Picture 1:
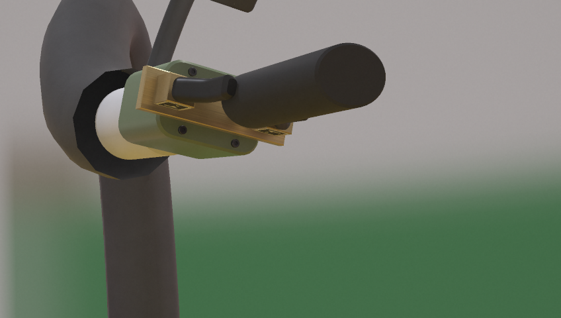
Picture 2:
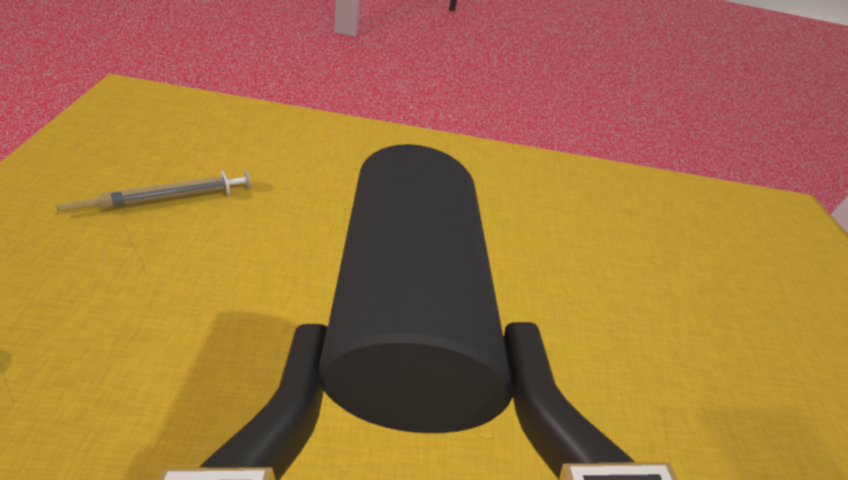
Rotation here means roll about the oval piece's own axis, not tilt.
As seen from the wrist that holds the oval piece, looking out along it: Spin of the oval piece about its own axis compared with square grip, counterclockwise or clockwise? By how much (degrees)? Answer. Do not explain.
clockwise, 17.2 degrees
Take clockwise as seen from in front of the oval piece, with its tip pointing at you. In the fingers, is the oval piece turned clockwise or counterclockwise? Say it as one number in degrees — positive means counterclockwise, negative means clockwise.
17.2
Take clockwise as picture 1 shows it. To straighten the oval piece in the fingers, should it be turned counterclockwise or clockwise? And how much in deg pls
clockwise, 17.2 degrees
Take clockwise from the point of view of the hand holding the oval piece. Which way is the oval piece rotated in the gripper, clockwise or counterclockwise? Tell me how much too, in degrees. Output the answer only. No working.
clockwise, 17.2 degrees
